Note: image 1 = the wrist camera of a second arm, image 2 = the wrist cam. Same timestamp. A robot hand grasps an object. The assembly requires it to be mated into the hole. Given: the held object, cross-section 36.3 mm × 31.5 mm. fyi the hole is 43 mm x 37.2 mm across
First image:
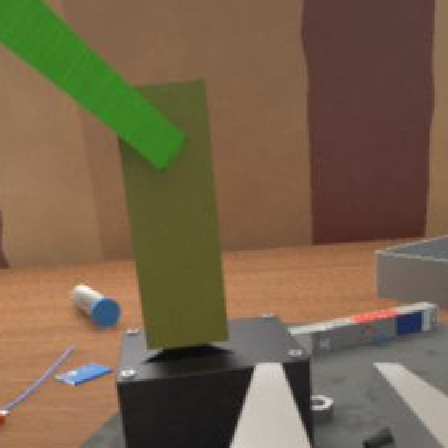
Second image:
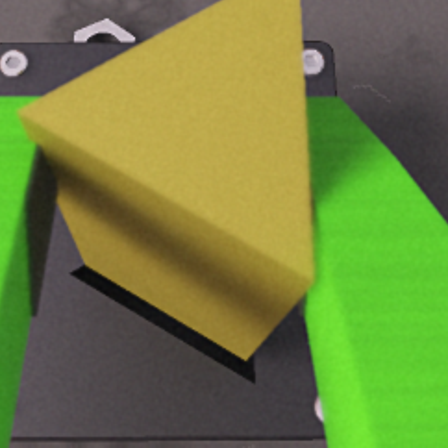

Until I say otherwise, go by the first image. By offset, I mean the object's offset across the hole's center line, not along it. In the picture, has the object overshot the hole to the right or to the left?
It has overshot to the right.

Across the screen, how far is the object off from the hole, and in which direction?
0.8 mm to the right
